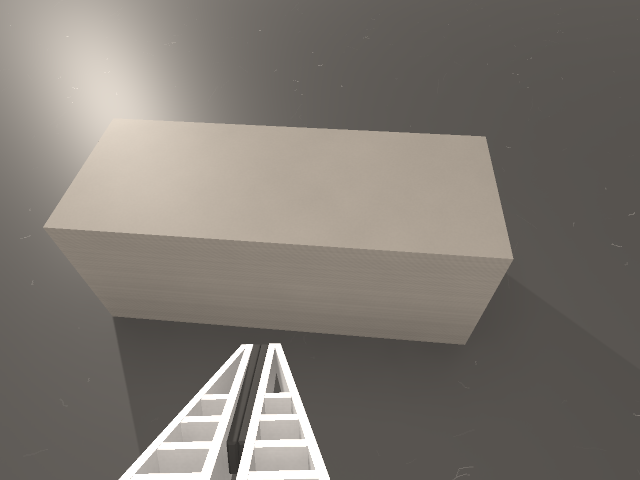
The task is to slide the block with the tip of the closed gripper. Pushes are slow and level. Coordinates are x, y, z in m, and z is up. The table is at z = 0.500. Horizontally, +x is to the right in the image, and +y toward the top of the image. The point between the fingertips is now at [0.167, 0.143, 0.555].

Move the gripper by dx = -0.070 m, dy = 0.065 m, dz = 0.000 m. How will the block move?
It slides, and turns clockwise by about 15° (seen from above).

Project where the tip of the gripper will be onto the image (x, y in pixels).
[103, 204]

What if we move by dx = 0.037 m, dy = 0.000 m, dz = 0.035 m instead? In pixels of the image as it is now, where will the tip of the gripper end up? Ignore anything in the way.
[393, 296]

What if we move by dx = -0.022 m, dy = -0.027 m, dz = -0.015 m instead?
[186, 463]

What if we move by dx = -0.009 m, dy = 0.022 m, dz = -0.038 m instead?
[255, 344]

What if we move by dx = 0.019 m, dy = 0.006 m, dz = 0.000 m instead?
[323, 337]

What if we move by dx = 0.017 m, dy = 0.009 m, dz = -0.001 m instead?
[318, 332]

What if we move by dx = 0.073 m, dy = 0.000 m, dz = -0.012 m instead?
[485, 369]

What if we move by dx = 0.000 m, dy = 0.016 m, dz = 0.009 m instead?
[262, 297]

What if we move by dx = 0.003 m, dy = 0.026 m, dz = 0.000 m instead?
[276, 285]
